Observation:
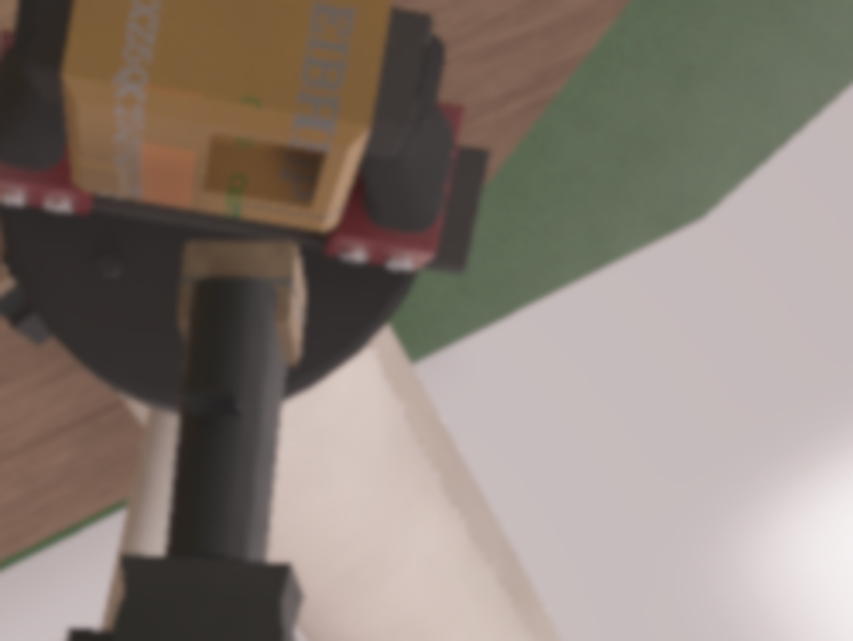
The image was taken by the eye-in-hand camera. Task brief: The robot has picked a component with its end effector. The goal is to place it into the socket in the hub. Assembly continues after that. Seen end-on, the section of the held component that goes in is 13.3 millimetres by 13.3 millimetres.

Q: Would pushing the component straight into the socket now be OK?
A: No. Tilt the component's rear end 4° left, pivoting on its tip. Twist it 12° clockwise, as seen from its rear end. Move the component 3 mm to the far side. Then slide it straight in.

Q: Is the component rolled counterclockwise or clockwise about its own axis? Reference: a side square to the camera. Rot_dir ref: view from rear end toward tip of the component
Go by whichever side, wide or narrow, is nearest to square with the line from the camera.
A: Counterclockwise
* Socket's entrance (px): x=262, y=172
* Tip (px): x=247, y=265
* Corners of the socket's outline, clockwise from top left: x=208, y=132, x=328, y=152, x=311, y=208, x=202, y=190
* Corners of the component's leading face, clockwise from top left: x=188, y=241, x=294, y=241, x=302, y=288, x=204, y=287
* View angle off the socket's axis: 63°
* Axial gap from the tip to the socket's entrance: 13 mm
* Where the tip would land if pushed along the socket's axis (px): x=265, y=159
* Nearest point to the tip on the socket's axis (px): x=244, y=276
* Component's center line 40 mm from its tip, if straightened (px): x=193, y=585
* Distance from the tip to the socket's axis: 3 mm
